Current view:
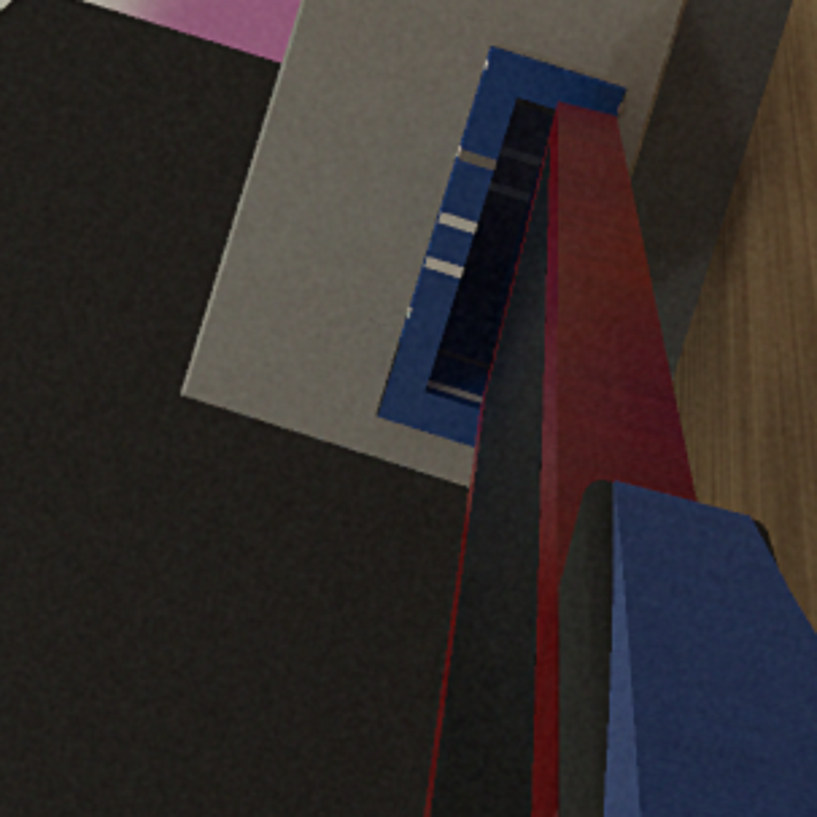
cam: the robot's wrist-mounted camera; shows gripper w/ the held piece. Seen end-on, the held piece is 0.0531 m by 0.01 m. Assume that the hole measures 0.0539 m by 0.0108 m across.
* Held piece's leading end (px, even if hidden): (548, 260)
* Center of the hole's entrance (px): (500, 254)
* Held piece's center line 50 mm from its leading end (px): (543, 441)
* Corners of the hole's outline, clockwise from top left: (516, 96), (576, 115), (484, 411), (424, 392)
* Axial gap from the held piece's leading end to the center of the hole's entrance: 6.1 mm
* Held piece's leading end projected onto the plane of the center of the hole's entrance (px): (548, 245)
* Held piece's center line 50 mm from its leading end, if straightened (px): (543, 441)
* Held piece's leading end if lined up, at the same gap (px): (498, 269)
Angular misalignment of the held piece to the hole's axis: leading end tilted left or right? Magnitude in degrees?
0.0°
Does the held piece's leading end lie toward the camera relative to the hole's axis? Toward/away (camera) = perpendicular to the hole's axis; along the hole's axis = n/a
Yes
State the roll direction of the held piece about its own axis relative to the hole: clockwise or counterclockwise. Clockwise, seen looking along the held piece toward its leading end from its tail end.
Counterclockwise
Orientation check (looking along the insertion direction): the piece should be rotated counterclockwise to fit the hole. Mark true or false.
False
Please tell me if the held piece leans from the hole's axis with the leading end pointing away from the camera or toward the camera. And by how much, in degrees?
0.0°
